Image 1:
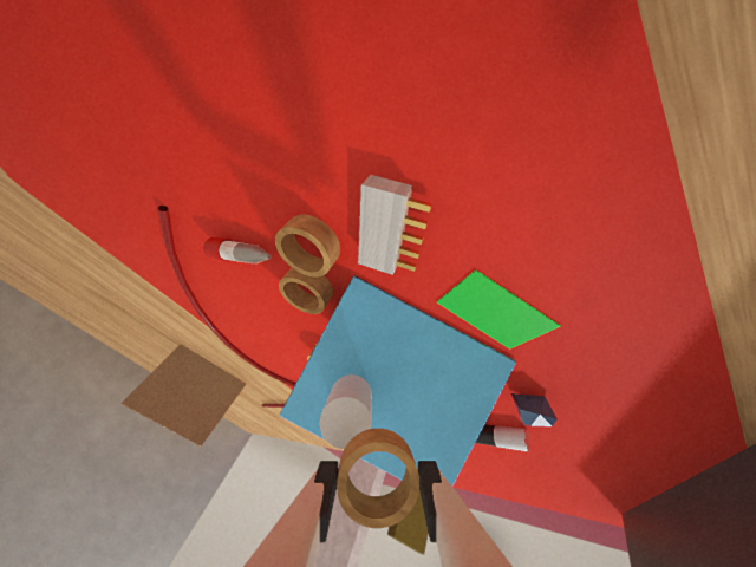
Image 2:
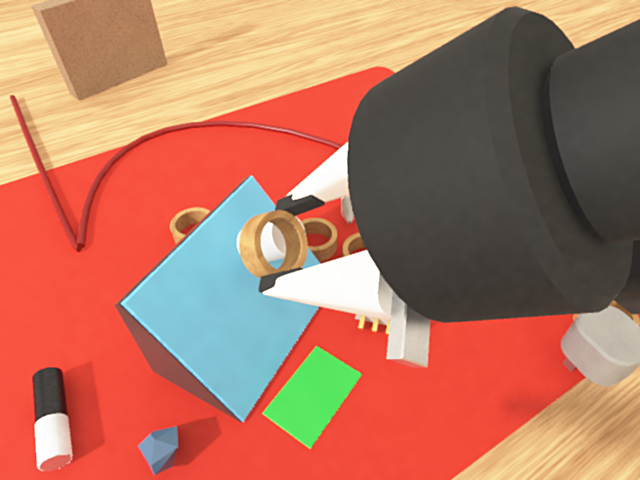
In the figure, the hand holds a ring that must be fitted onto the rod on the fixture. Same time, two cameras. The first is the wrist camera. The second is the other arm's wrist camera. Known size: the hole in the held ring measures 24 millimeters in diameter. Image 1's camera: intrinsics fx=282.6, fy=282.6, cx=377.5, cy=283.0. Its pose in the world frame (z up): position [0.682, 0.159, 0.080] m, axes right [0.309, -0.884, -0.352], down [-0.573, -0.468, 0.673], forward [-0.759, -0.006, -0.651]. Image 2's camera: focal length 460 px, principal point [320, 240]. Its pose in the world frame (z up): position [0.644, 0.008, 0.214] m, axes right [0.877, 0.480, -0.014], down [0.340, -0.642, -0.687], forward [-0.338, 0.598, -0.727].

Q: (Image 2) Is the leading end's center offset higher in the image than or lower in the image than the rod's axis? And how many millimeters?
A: 2.7 mm lower
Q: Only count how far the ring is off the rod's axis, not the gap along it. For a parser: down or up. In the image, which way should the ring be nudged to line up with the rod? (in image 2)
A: up
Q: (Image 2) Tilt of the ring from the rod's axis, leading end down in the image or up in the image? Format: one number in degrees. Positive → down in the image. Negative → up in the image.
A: -3
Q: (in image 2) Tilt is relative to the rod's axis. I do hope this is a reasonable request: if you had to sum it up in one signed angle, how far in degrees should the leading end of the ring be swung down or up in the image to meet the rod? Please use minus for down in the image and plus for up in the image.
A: -3°
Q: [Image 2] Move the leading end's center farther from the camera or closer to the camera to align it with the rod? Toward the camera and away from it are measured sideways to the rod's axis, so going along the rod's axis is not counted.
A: farther
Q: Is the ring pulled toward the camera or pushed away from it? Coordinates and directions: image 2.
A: pulled
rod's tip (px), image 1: [345, 423]
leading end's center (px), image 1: [376, 465]
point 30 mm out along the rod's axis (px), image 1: [336, 467]
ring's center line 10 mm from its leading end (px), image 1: [378, 481]
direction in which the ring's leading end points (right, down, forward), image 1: [-0.06, 0.06, 1.00]
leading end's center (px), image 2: [266, 246]
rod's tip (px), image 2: [289, 234]
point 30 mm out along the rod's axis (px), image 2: [329, 222]
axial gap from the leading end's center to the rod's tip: 5.2 mm
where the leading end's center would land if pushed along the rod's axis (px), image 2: [259, 248]
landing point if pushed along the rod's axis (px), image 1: [376, 458]
